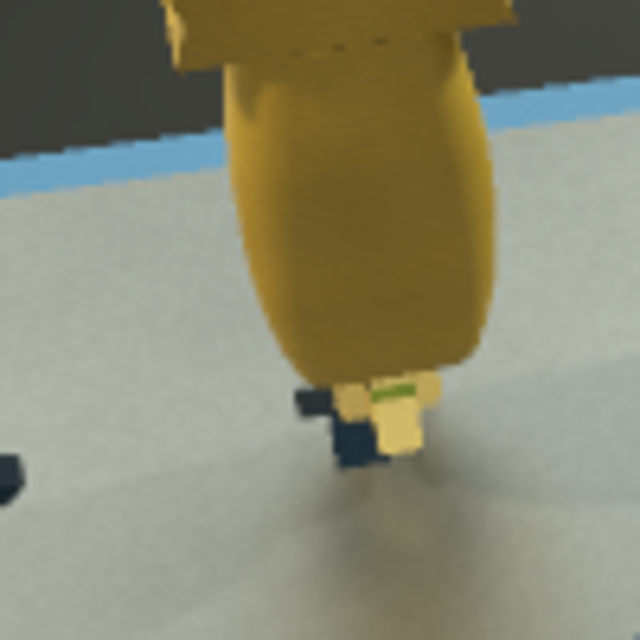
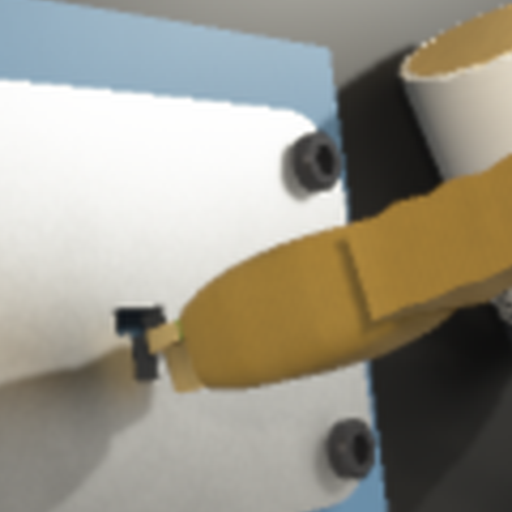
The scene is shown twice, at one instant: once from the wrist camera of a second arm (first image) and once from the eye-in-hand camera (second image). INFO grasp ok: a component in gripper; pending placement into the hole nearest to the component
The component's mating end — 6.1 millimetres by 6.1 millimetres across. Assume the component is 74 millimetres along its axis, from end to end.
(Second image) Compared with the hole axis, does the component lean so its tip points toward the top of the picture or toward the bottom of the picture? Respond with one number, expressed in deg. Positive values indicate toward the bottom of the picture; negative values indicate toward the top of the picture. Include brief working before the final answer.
Tip at [174, 362]
30 mm back along its center line: [439, 258]
If it were straight, that would be at [455, 327]
The difference has a component of 71.0 px toward the top of the picture
At about 12.56 px/mm, that's 71.0 / 12.56 = 5.7 mm
Its rear end leans asin(5.7 / 30) = 11° that way, so its tip points toward the bottom of the picture
Answer: 11

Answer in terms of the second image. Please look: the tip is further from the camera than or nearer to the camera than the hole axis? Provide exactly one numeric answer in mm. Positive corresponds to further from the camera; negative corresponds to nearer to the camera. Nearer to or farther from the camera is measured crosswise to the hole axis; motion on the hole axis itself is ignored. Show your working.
The second image: tip at [174, 362], hole at [143, 344]
The first image: tip at [394, 424], hole at [357, 423]
Let g be the gap along the axis, d the offset away from the second image's camera, and s the offset downward in the second image
s ≈ 2.0 mm
In the second image it looks 2.6 mm out along the axis: 0.73 g + 0.68 d - 0.01 s = 2.6
In the first image it looks 2.1 mm across the axis (right is positive): 1.0 d + 0.04 s = 2.1
Solving: g = 1.7 mm, d = 2.0 mm
Answer: 2.0

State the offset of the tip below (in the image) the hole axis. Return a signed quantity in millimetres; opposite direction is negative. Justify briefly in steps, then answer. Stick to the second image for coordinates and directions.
Tip at [174, 362], hole at [143, 344]
Gap along the axis ≈ 1.6 mm
Pushed straight in, it lands at [161, 363]
Its miss has a component of 21.5 px toward the bottom of the picture
Scale that way ≈ 10.88 px/mm
Offset = 21.5 / 10.88 = 2.0 mm
Answer: 2.0
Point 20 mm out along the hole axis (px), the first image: [325, 181]
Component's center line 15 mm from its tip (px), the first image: [366, 213]
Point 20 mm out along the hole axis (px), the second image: [319, 320]
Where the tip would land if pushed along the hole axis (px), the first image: [396, 442]
